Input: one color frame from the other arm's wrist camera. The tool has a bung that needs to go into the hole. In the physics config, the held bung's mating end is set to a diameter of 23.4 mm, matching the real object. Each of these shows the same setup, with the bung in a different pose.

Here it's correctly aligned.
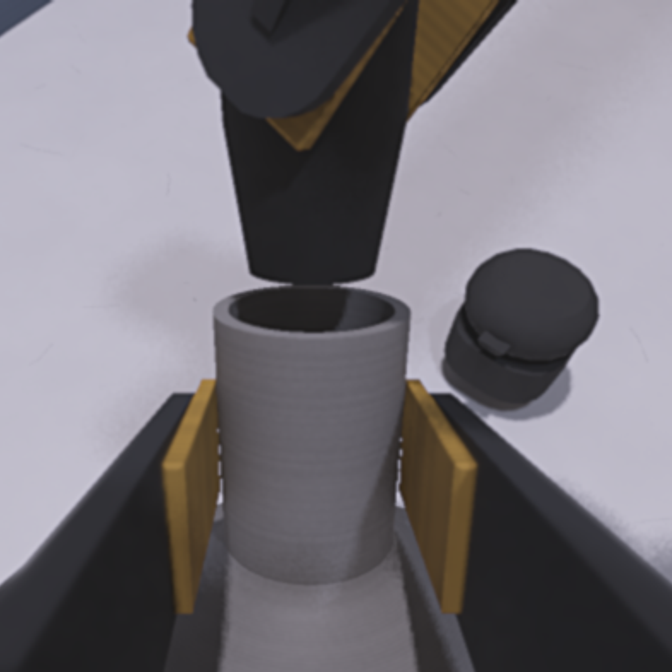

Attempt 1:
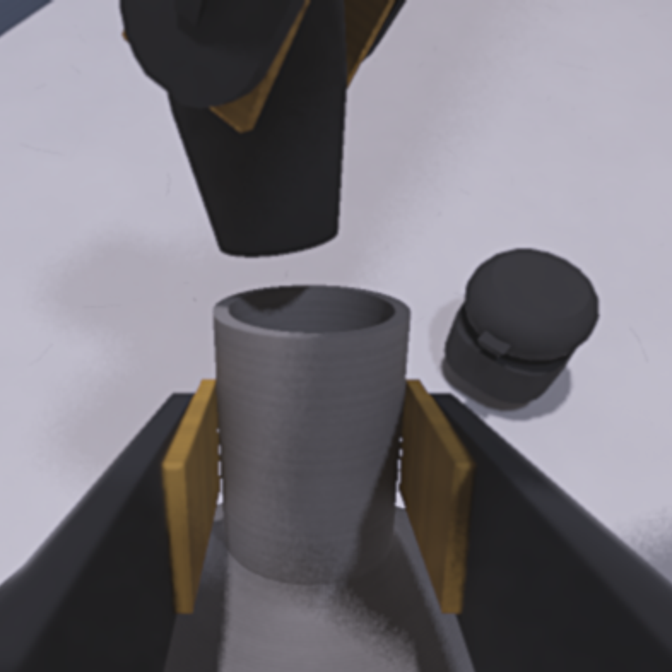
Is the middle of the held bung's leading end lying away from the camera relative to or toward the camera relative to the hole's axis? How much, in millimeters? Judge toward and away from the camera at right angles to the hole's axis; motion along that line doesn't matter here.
away, 6.1 mm
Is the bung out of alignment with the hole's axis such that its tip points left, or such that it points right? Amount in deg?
right, 7°
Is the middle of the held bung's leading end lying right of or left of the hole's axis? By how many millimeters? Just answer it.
left, 4.8 mm
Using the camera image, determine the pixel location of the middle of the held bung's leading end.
(278, 239)
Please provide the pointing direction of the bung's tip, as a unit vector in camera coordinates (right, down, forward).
[0.13, 0.85, 0.50]

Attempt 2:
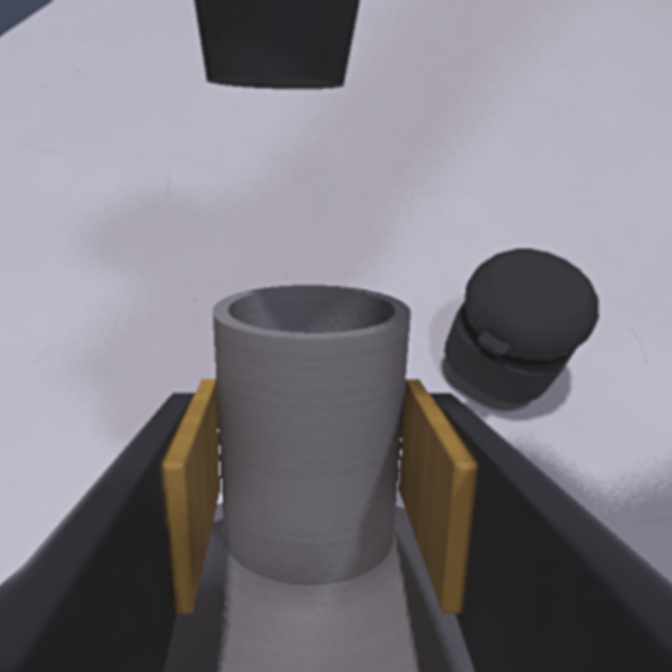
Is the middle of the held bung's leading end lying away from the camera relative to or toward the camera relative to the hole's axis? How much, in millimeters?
away, 2.5 mm
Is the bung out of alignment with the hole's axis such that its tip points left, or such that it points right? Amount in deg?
left, 2°
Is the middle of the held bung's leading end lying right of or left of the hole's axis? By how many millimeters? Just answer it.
left, 4.9 mm
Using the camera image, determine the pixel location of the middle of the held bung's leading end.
(275, 83)
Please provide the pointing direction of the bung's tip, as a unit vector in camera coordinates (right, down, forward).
[-0.03, 0.92, 0.39]

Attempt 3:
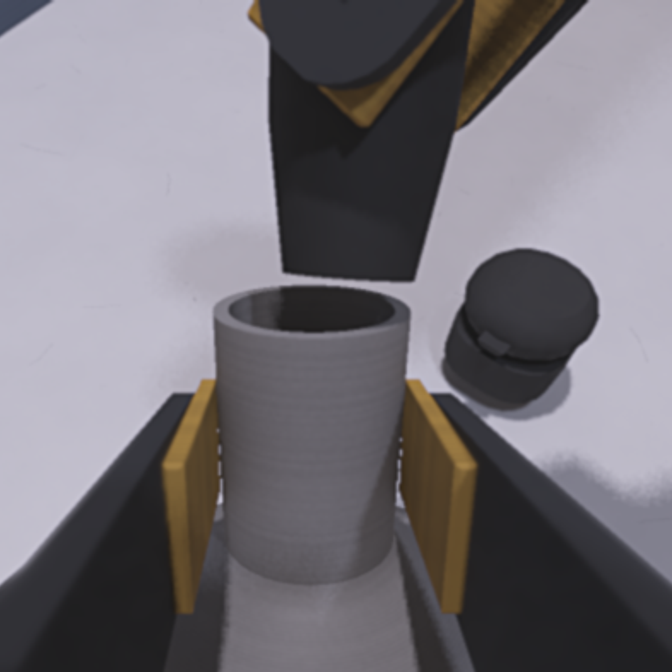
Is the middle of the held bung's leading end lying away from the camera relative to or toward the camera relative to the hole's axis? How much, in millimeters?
toward, 4.6 mm
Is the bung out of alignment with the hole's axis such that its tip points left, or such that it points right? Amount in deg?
left, 3°
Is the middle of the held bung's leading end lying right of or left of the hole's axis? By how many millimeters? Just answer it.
right, 4.9 mm
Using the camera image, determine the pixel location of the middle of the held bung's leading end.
(348, 276)
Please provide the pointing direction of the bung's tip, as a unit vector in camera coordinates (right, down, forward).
[-0.06, 0.96, 0.27]

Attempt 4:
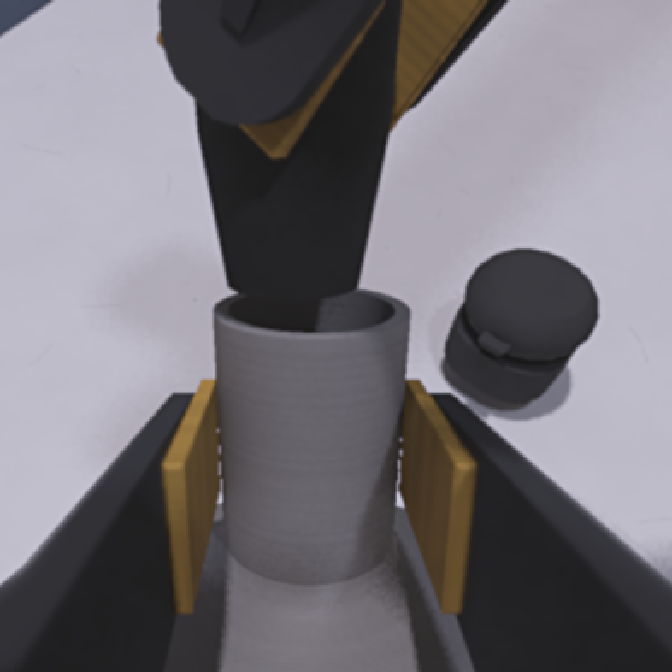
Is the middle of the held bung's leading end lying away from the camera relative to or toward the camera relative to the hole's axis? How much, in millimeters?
toward, 4.7 mm
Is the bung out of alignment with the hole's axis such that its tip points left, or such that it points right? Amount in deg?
0°
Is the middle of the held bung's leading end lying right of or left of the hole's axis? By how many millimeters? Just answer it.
left, 2.6 mm
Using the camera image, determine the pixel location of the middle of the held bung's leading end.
(293, 283)
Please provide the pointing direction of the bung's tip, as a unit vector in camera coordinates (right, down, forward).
[0.00, 0.90, 0.43]

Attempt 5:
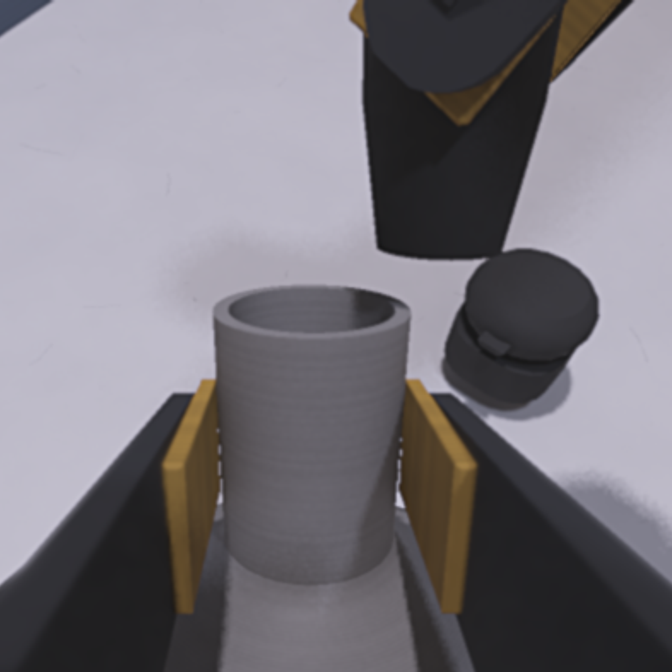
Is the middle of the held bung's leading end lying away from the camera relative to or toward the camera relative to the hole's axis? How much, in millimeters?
away, 5.6 mm
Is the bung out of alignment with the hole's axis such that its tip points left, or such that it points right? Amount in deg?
0°
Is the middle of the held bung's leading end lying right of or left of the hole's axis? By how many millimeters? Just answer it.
right, 17.5 mm
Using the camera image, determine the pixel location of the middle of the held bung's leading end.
(438, 248)
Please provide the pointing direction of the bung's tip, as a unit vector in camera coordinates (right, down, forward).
[0.00, 0.90, 0.43]

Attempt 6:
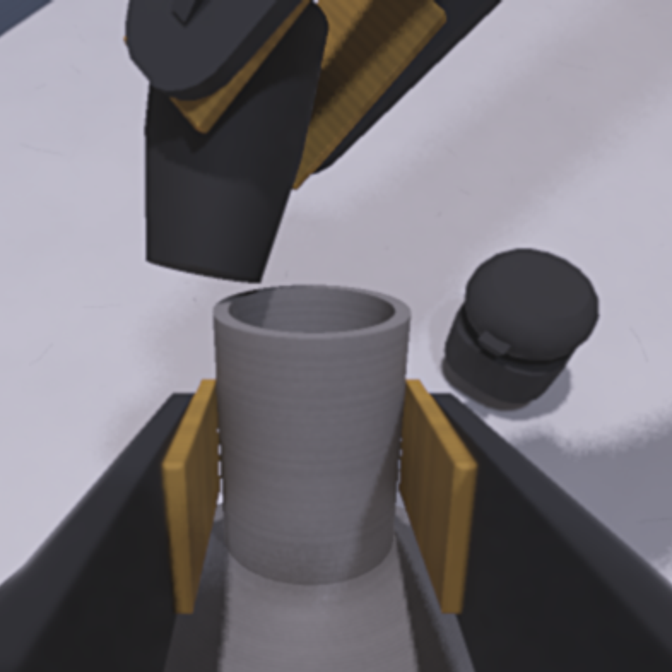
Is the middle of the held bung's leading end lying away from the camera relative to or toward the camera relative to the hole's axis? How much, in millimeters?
away, 9.0 mm
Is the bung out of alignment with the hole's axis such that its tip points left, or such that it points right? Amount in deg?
left, 11°
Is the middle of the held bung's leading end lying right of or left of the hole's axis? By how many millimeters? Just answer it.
left, 15.7 mm
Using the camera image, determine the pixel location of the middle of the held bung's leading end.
(204, 272)
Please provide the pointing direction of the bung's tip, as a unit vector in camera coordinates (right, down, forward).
[-0.17, 0.98, 0.13]

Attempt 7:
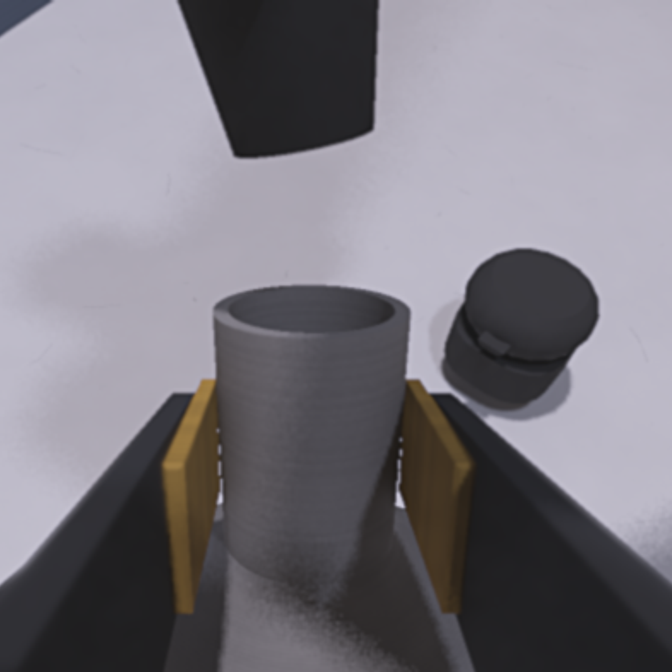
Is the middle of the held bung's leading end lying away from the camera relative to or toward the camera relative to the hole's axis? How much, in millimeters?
toward, 4.2 mm
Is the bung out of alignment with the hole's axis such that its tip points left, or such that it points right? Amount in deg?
right, 10°
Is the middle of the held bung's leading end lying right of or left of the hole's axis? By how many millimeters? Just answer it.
left, 1.3 mm
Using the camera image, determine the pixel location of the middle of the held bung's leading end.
(303, 141)
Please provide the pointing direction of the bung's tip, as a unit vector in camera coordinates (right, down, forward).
[0.18, 0.85, 0.50]
